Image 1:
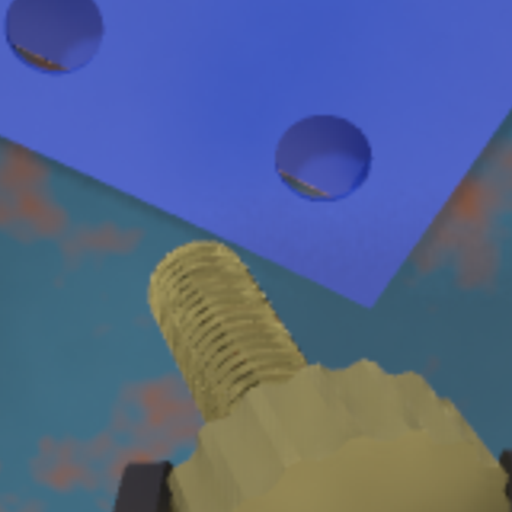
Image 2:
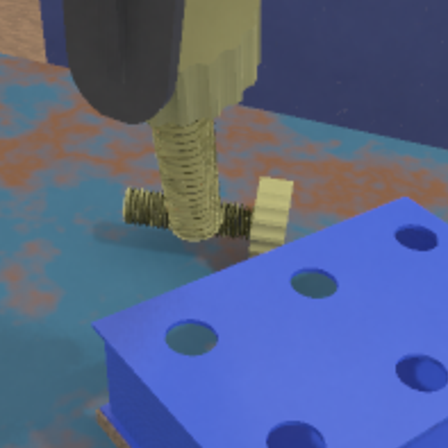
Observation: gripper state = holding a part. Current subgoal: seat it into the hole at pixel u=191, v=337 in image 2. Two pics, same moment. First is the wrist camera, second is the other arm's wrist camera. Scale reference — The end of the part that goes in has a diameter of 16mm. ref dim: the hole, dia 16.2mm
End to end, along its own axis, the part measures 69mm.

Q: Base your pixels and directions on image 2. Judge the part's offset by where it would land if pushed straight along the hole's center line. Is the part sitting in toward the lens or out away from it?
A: out
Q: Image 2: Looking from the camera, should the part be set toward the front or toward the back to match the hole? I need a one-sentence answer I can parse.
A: It should be set toward the front.
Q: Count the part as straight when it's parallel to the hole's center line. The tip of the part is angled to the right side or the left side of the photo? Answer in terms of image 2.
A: It is angled to the right side.
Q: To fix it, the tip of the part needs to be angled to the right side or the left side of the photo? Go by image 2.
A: It needs to be angled to the left side.
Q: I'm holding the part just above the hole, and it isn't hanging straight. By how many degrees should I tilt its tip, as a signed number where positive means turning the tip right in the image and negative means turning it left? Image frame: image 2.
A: -6°
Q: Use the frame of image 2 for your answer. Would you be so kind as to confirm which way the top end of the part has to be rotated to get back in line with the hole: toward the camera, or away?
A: Away
